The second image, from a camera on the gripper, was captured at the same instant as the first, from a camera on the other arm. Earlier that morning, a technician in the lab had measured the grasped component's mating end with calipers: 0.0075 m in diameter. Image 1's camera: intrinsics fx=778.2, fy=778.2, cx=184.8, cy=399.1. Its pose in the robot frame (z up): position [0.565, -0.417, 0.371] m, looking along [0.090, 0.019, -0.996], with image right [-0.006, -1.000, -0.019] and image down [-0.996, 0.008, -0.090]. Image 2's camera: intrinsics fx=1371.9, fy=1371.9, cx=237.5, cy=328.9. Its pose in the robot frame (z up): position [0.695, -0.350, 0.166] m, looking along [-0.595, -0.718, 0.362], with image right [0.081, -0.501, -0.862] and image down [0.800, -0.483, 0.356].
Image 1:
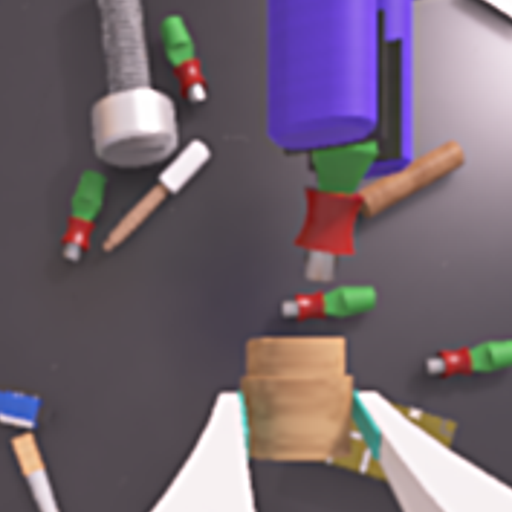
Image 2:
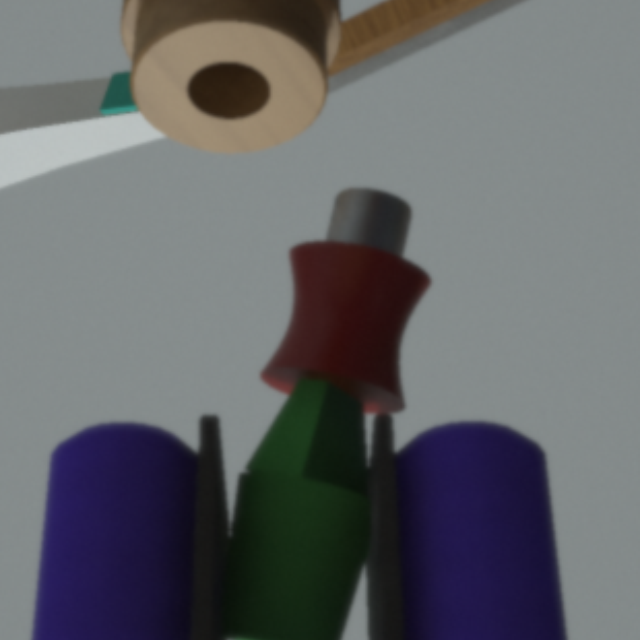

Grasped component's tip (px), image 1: (317, 277)
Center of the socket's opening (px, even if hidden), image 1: (295, 340)
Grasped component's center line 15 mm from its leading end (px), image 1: (331, 210)
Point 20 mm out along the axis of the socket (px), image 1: (295, 244)
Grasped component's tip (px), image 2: (374, 203)
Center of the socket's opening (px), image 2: (228, 91)
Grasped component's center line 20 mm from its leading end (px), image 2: (329, 403)
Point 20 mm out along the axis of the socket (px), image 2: (222, 250)
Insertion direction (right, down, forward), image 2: [0.03, -0.84, 0.55]
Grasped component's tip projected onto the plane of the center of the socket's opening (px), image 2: (370, 89)
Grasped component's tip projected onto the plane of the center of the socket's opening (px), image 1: (317, 342)

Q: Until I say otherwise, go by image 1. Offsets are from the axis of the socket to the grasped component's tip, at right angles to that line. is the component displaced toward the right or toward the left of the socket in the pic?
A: toward the right

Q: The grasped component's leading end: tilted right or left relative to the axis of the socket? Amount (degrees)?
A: Left, 11°

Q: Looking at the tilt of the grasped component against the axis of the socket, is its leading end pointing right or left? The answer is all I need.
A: Left

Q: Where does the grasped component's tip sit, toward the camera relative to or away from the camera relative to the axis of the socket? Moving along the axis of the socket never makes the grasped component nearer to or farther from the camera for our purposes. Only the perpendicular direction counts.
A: Away

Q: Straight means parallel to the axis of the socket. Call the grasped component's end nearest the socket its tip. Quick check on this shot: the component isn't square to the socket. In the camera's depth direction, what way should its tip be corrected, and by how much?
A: Toward the camera, 18°

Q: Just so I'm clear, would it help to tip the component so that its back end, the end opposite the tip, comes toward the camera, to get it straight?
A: No

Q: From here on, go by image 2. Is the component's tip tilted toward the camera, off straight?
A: Yes.

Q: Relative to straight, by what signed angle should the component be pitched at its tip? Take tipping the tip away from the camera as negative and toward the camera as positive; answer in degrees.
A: -17°

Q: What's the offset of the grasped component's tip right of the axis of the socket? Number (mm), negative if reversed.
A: 14

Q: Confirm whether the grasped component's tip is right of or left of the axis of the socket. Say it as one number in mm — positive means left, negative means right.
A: -14
